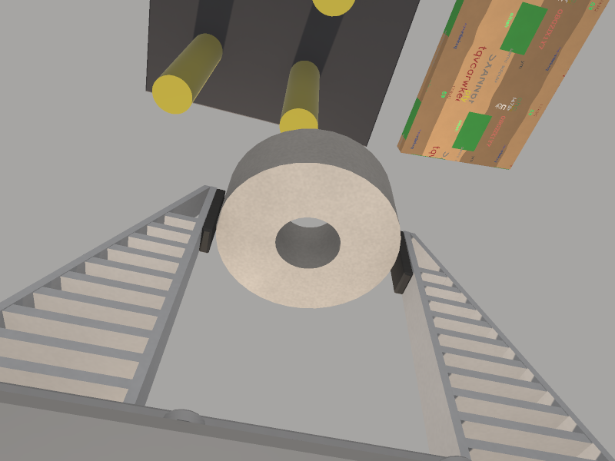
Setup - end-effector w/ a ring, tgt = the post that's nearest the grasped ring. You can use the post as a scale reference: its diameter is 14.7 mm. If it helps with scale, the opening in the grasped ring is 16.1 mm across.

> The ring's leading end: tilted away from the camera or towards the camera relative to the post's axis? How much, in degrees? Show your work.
Leading end at (309, 204)
10 mm back along its center line: (308, 225)
If it were straight, that would be at (308, 225)
The difference has a component of 0.3 px away from the camera
At about 3.14 px/mm, that's 0.3 / 3.14 = 0.1 mm
Its tail end leans asin(0.1 / 10) = 1° that way, so its leading end points towards the camera
Final answer: Towards, 1 deg
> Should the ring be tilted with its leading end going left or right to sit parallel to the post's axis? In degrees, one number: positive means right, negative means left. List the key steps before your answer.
Leading end at (309, 204)
10 mm back along its center line: (308, 225)
If it were straight, that would be at (308, 225)
The difference has a component of 0.2 px right
At about 3.86 px/mm, that's 0.2 / 3.86 = 0.1 mm
Its tail end leans asin(0.1 / 10) = 1° that way, so its leading end points left
Final answer: 1
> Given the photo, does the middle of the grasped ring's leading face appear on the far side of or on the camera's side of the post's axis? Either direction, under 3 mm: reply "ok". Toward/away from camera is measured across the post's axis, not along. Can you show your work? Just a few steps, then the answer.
Leading end at (309, 204), post at (298, 127)
Gap along the axis ≈ 56.4 mm
Pushed straight on, it lands at (313, 122)
Its miss has a component of 5.7 px towards the camera
Scale that way ≈ 2.49 px/mm
Offset = 5.7 / 2.49 = 2.3 mm
Final answer: ok
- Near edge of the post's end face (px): (300, 108)
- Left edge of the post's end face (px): (279, 125)
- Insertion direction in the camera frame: [0.03, -0.59, 0.81]
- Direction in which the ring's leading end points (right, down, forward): [0.03, -0.59, 0.80]
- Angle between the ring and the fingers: 1 deg
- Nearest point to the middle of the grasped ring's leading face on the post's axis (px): (289, 209)
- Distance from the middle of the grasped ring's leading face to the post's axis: 6.0 mm
